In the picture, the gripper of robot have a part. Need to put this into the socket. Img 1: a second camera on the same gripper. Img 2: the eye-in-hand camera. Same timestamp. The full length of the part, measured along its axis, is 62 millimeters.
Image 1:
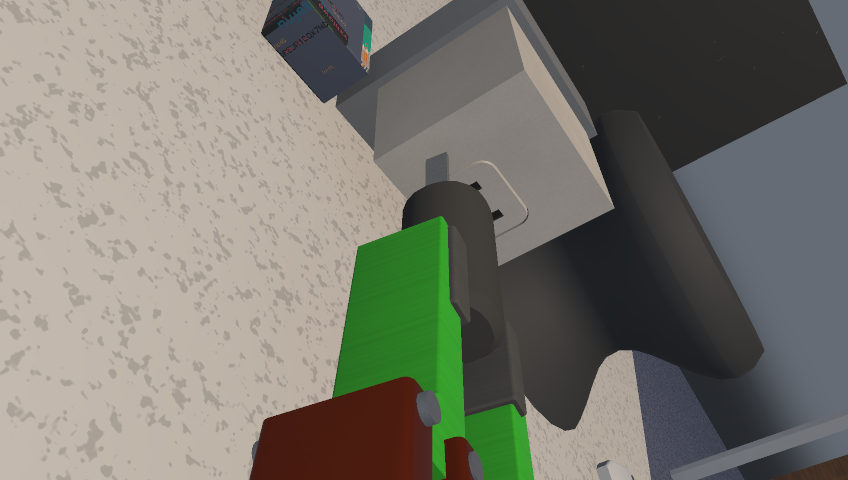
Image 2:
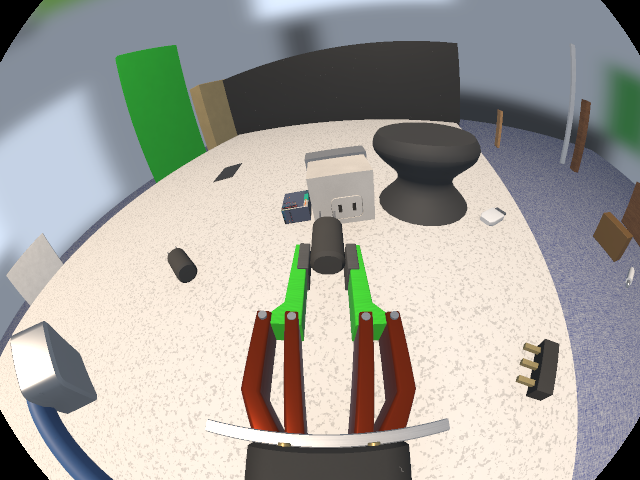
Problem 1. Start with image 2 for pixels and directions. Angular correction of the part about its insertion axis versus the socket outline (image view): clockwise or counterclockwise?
counterclockwise
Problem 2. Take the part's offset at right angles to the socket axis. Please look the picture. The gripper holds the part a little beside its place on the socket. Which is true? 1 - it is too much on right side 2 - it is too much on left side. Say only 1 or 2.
2
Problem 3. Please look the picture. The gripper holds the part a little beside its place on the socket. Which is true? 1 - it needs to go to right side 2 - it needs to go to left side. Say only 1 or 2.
1
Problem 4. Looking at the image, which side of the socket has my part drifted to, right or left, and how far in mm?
Left, 18 mm
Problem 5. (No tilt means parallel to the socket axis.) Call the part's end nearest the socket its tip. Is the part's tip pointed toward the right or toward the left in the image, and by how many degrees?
Toward the right, 2°
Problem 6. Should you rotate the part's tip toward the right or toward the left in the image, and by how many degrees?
Toward the left, 2°
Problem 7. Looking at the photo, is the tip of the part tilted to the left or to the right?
To the right.
